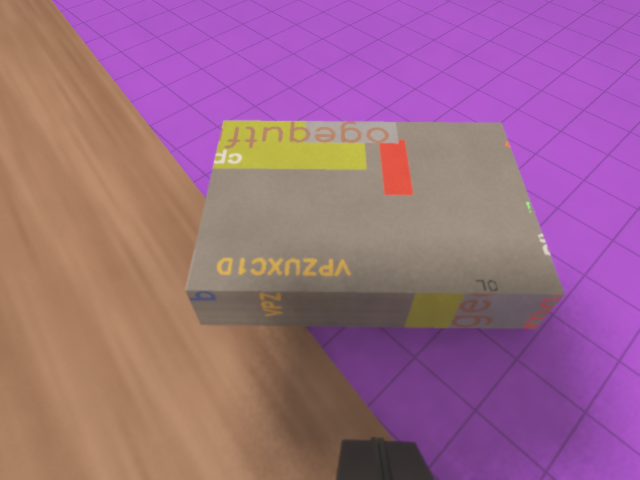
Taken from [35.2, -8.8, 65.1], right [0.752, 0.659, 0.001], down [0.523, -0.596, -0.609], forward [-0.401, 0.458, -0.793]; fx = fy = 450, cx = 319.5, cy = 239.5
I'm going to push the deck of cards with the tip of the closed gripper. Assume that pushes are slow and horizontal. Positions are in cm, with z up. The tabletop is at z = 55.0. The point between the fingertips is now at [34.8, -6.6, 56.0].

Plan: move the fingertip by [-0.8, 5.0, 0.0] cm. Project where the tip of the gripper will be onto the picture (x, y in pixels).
[473, 266]

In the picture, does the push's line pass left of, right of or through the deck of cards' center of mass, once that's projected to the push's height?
Right of it

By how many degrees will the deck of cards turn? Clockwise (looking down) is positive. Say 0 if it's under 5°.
-16

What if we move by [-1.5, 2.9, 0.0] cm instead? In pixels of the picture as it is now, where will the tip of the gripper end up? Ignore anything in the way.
[399, 303]

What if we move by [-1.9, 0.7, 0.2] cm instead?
[321, 360]
